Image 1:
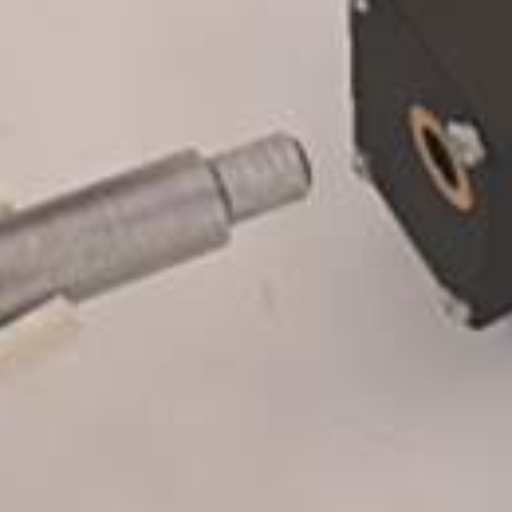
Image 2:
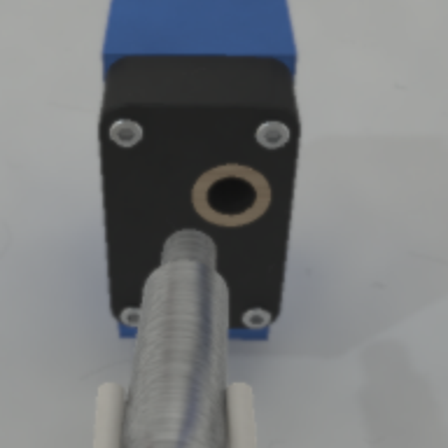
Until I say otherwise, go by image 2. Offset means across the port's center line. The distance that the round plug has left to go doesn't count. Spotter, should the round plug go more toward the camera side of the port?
No

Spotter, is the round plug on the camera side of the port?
Yes

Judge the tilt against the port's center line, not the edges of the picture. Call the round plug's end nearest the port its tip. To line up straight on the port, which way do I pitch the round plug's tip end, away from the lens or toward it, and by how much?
Toward the lens, 8°

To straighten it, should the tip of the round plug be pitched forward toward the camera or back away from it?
The tip should be pitched forward toward the camera.

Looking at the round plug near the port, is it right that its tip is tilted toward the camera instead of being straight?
No

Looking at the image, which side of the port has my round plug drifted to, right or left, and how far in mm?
Left, 8.0 mm

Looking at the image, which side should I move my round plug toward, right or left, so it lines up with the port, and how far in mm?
Right, 8.0 mm

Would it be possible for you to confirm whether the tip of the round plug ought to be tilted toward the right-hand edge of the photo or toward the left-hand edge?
It ought to be tilted toward the left-hand edge.

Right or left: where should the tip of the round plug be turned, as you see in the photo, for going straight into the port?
left
